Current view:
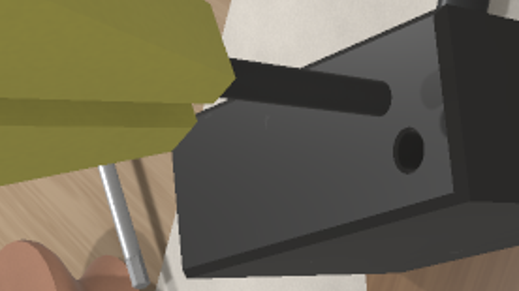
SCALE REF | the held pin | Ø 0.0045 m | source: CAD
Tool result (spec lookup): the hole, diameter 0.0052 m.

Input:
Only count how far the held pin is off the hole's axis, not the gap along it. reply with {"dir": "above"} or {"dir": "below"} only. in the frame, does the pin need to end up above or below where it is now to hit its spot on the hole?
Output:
{"dir": "below"}

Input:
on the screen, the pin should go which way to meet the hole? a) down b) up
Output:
a

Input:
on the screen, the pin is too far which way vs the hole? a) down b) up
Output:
b
